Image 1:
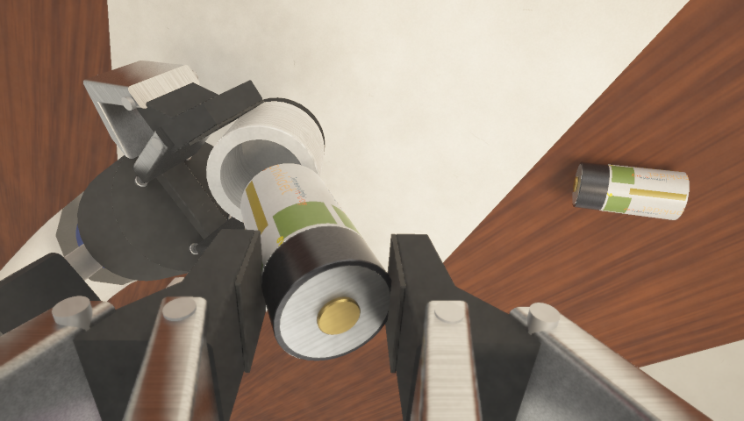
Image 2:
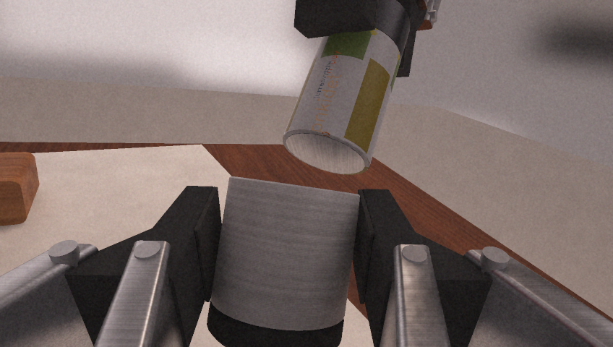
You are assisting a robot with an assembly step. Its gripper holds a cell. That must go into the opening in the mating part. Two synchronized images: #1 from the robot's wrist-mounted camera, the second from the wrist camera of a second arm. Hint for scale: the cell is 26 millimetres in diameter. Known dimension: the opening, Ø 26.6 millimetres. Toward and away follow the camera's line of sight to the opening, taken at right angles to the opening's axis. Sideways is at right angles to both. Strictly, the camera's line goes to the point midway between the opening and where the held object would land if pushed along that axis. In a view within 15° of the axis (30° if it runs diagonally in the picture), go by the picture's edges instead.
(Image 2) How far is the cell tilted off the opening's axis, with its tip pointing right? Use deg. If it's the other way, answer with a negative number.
-11
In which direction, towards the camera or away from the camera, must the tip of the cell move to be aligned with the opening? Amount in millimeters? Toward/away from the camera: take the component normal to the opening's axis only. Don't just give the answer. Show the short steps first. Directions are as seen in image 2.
Image 2: tip at (324, 155), opening at (295, 185)
Image 1: tip at (285, 203), opening at (263, 180)
Let g be the gap along the axis, d the offset away from image 2's camera, and s the offset to the right in image 2
s ≈ 6.8 mm
In image 2 it looks 9.7 mm out along the axis: 1.0 g - 0.01 d = 9.7
In image 1 it looks 3.7 mm out along the axis: 0.44 g - 0.74 d + 0.5 s = 3.7
Solving: g = 9.8 mm, d = 5.4 mm
Answer: 5.4 mm towards
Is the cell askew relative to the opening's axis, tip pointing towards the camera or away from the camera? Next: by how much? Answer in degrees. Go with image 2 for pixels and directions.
16° towards
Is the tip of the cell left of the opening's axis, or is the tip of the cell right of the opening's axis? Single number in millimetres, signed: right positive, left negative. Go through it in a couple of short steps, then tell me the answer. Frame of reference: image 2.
Tip at (324, 155), opening at (295, 185)
Gap along the axis ≈ 9.7 mm
Pushed straight in, it lands at (319, 189)
Its miss has a component of 24.7 px right
Scale that way ≈ 3.63 px/mm
Offset = 24.7 / 3.63 = 6.8 mm
Answer: 6.8
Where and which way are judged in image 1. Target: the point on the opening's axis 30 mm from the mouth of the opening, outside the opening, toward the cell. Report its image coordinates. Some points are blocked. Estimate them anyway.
(241, 227)
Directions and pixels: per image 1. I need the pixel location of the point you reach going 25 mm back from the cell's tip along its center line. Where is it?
(306, 248)
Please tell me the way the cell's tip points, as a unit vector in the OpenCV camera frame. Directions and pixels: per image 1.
[-0.38, -0.46, 0.80]
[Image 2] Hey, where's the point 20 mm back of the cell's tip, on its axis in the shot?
(344, 97)
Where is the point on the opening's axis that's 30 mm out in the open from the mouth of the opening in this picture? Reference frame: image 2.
(311, 76)
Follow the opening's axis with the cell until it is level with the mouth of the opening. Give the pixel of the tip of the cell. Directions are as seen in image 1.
(289, 189)
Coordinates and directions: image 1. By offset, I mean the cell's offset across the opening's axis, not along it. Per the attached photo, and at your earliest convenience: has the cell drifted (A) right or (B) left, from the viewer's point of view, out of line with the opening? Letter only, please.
A
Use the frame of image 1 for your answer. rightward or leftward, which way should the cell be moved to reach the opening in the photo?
leftward
